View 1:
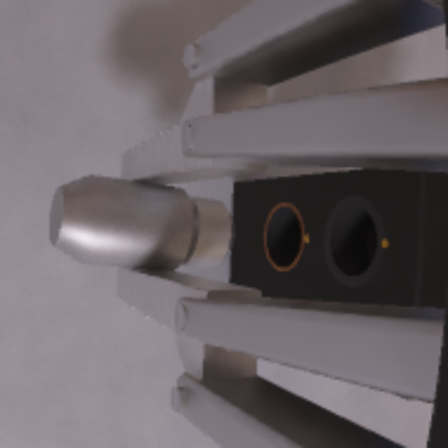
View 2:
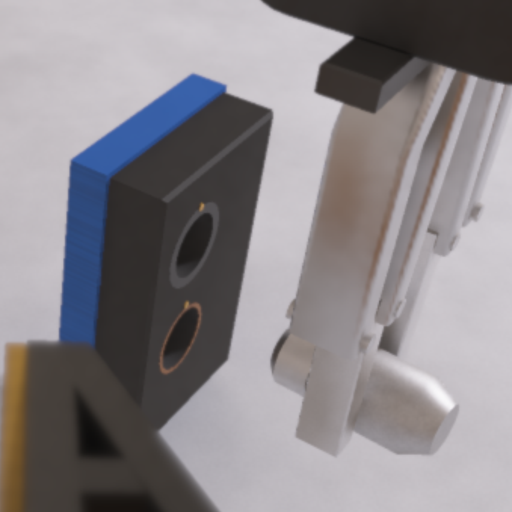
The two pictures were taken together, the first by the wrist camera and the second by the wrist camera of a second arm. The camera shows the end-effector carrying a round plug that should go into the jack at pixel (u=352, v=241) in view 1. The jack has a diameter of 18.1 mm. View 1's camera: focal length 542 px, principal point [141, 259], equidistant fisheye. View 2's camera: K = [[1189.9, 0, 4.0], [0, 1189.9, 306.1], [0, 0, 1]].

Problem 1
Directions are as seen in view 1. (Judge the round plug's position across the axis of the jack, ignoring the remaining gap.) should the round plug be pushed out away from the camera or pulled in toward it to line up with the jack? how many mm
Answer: pulled in toward the camera, 18.6 mm

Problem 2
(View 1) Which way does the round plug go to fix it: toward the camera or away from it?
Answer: Toward the camera, 18.6 mm.

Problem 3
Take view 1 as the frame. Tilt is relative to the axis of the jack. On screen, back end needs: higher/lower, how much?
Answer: Lower, 4°

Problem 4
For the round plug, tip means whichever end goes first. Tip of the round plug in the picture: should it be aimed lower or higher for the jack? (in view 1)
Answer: higher
